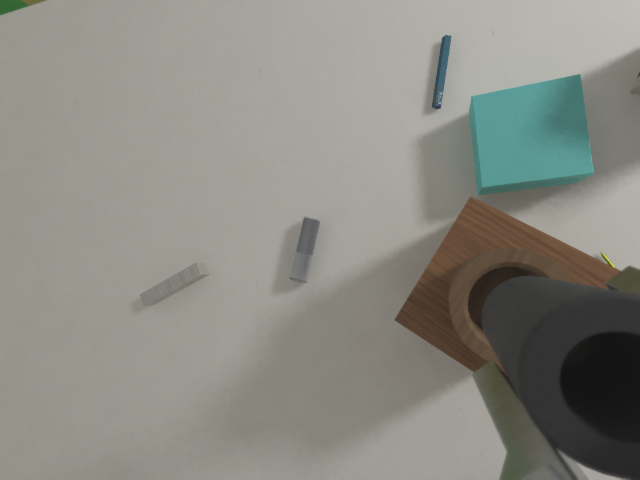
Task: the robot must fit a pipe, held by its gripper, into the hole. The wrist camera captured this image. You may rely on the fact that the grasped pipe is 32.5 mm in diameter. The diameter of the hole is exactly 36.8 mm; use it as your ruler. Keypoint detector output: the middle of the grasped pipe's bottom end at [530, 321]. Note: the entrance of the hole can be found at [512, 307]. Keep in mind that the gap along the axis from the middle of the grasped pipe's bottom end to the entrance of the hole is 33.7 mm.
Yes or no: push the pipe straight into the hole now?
Yes. It's lined up and straight, so guide it straight in.
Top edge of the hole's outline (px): [511, 266]
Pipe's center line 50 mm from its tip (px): [581, 357]
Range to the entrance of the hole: 18.5 cm
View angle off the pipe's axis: 14.0°
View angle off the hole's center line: 11.2°
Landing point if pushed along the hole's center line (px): [513, 308]
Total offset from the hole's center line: 0.7 mm
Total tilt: 0.0°
